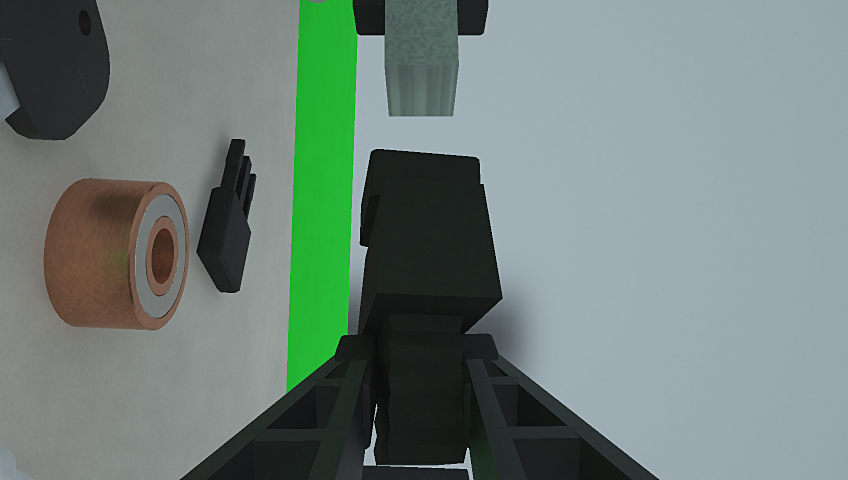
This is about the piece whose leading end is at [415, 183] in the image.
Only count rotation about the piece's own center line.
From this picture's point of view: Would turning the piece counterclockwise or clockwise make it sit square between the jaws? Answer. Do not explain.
Counterclockwise
